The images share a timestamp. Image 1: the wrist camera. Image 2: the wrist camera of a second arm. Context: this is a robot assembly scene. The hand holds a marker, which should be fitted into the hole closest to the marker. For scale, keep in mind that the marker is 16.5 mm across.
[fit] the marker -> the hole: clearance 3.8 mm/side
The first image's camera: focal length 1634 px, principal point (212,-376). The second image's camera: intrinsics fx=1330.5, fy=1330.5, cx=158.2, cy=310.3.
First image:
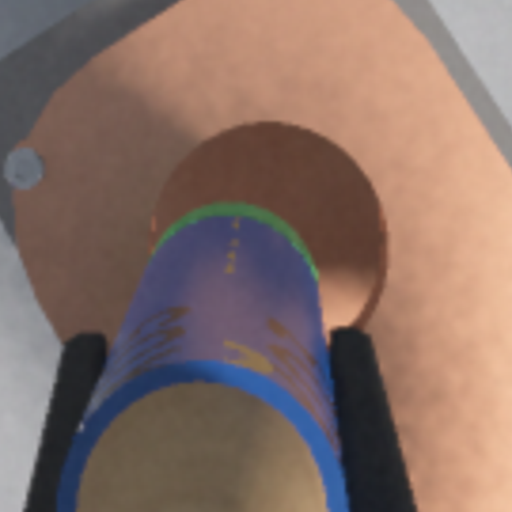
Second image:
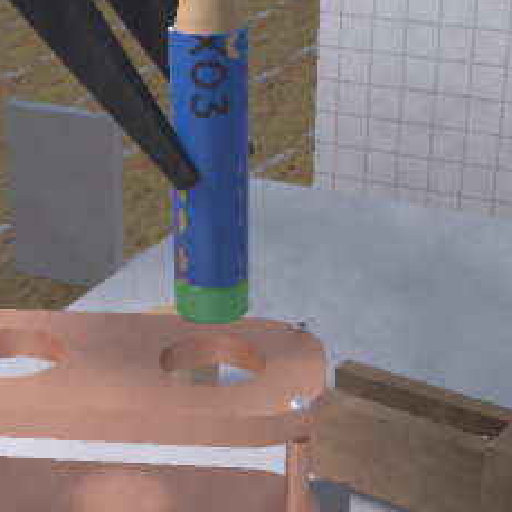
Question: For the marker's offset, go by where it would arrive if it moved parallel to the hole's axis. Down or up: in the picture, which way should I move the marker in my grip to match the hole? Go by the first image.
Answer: up

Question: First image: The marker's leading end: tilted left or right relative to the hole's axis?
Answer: Right

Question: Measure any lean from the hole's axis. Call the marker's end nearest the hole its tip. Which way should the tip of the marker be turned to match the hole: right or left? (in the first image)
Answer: Left

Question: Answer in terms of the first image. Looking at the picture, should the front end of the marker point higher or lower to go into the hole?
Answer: lower

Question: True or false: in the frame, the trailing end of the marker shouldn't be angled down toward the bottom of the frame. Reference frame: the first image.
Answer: True

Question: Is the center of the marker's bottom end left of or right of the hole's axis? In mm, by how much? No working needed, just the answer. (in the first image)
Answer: Left, 3.8 mm
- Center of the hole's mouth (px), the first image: (268,246)
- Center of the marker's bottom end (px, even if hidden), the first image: (231,292)
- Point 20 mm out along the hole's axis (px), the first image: (274,277)
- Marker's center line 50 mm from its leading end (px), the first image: (210,450)
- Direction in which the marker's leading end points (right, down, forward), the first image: [0.04, 0.20, 0.98]
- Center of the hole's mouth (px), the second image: (212,359)
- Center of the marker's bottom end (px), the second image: (212,311)
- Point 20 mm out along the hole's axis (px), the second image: (212,276)
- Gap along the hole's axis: 9.5 mm
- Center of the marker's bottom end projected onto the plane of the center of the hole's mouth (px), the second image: (212,349)
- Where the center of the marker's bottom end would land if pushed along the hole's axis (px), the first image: (230,277)

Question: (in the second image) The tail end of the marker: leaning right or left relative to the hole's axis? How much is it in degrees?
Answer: Left, 1 degree

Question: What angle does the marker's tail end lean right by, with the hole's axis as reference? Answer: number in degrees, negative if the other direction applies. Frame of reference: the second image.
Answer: -1

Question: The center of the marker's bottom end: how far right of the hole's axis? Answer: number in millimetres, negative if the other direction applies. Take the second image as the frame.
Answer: 0.0

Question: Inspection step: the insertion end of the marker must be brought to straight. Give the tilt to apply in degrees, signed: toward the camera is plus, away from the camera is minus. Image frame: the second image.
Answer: -3°

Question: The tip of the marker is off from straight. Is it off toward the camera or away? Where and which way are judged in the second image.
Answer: toward
